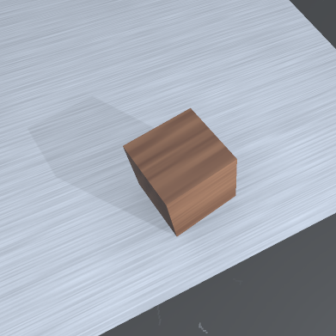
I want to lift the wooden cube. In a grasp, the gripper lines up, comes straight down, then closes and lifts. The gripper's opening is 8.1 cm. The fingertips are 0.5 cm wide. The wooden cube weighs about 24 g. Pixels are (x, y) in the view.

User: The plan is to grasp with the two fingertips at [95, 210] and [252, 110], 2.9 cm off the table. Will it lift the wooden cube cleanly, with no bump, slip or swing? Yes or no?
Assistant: Yes
